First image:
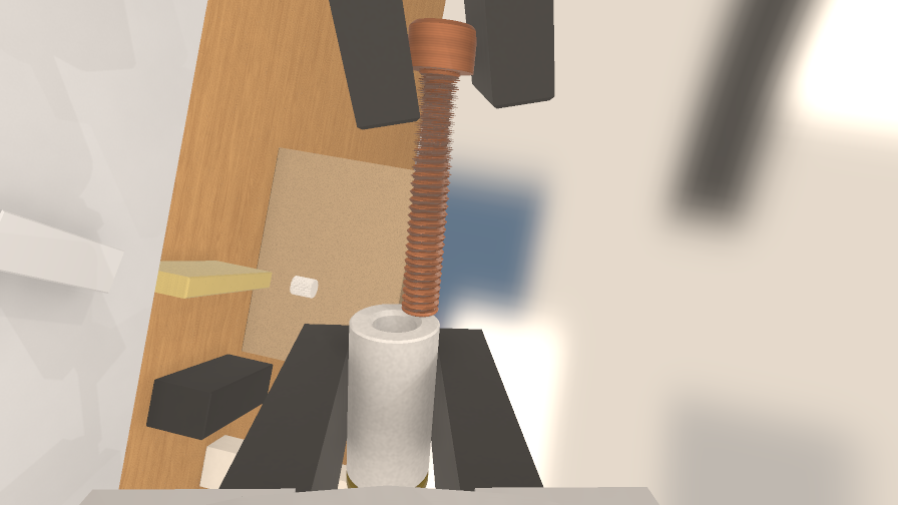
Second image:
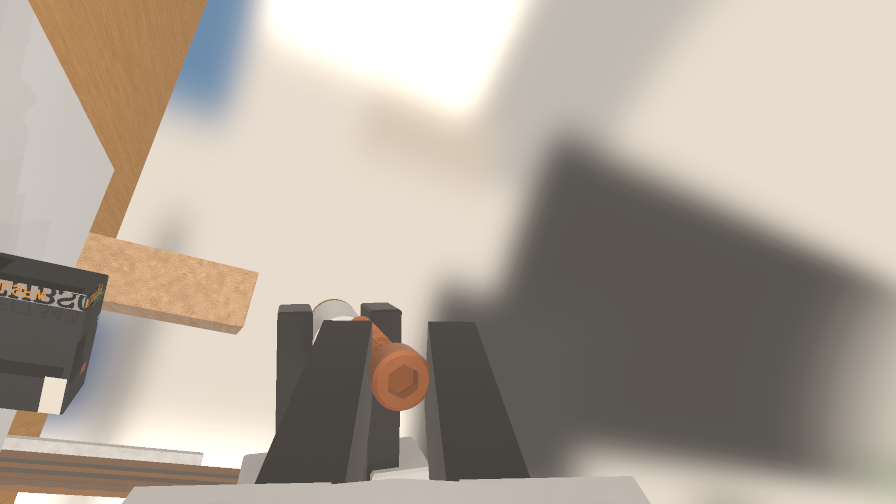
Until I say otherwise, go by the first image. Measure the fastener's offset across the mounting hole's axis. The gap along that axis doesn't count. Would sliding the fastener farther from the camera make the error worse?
Yes
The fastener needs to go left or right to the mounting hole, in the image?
Left
